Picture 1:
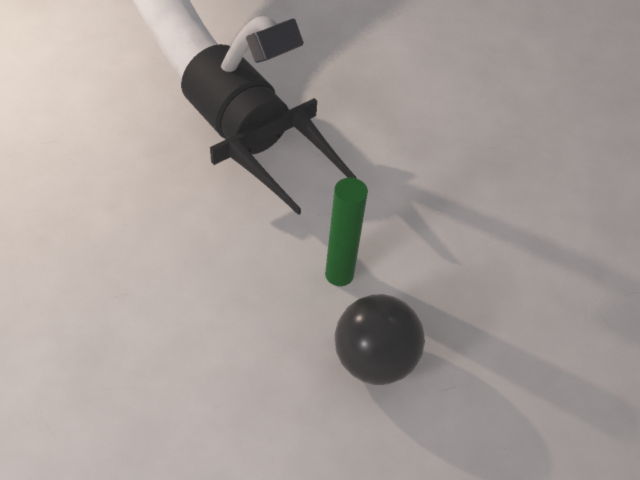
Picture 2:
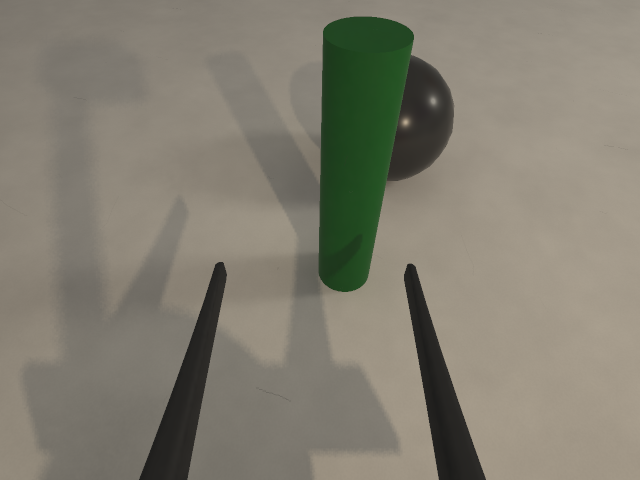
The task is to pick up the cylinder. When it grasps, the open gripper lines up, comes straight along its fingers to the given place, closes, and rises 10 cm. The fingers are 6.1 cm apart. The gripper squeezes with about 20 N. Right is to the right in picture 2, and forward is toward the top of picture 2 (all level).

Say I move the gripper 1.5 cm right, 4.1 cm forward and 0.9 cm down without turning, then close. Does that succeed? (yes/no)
yes
